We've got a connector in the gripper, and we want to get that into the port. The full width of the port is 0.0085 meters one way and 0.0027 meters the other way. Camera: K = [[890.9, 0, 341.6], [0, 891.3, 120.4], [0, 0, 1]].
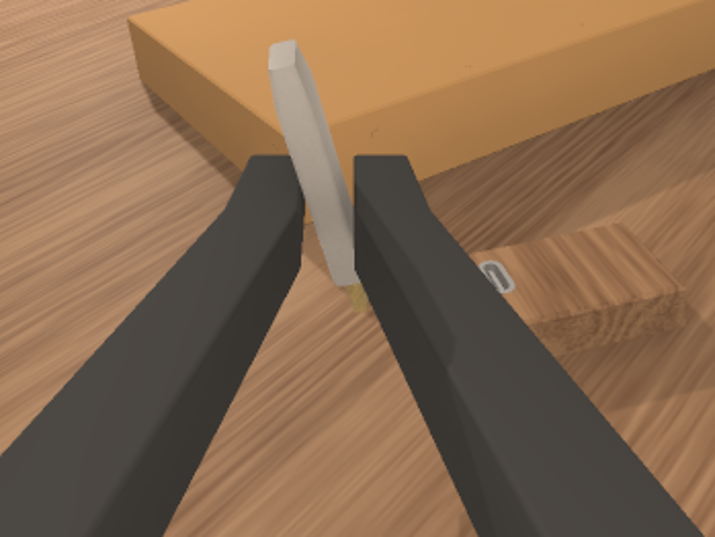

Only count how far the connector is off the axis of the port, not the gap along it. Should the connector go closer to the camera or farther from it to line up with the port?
Farther
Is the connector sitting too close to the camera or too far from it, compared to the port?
Too close
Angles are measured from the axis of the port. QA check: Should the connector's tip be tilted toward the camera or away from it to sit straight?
The tip should be tilted 8.4° toward the camera.
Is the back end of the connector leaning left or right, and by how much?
Left, 7.3°
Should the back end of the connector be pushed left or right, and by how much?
Right, 7.3°
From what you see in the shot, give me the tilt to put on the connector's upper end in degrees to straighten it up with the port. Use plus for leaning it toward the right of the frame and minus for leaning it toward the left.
7.3°
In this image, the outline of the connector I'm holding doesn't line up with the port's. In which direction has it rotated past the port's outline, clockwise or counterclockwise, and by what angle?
Clockwise, 11.1°.
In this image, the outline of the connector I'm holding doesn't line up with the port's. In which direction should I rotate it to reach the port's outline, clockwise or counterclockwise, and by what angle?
Counterclockwise, 11.1°.
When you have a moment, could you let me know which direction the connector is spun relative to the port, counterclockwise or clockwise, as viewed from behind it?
Clockwise
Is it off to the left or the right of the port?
left
